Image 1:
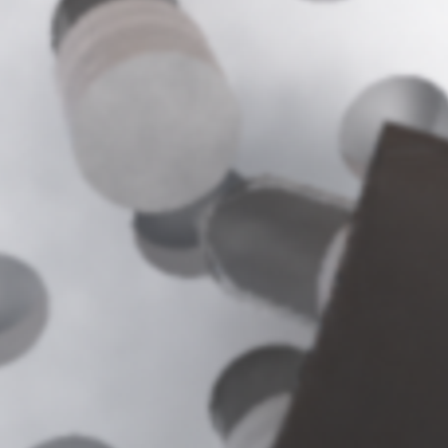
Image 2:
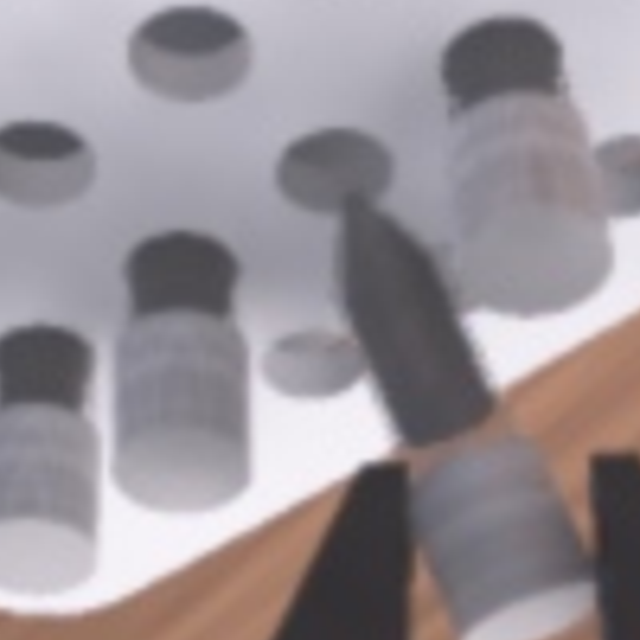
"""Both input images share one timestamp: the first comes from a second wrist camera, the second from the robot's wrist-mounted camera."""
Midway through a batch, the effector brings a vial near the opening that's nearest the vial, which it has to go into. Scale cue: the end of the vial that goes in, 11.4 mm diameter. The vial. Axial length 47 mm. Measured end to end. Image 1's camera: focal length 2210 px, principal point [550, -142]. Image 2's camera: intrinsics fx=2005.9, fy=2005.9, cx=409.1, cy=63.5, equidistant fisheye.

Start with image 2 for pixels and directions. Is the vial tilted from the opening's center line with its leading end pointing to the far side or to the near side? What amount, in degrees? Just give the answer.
14.3° to the near side
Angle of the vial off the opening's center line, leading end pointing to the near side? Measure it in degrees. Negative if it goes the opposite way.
14.3
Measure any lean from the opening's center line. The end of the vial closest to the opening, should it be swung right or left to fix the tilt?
It should be swung right.
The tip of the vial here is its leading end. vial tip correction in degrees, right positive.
16.0
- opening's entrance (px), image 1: [195, 220]
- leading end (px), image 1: [208, 220]
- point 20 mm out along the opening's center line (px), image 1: [233, 313]
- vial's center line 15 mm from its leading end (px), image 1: [287, 248]
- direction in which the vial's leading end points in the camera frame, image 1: [-0.59, -0.03, 0.81]
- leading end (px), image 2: [350, 193]
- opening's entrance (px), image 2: [335, 172]
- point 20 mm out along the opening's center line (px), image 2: [346, 323]
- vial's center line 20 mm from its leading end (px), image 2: [423, 365]
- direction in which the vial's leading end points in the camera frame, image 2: [-0.36, -0.77, 0.53]
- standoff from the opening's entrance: 3 mm
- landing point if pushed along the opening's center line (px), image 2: [348, 173]
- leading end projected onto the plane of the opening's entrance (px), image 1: [203, 208]
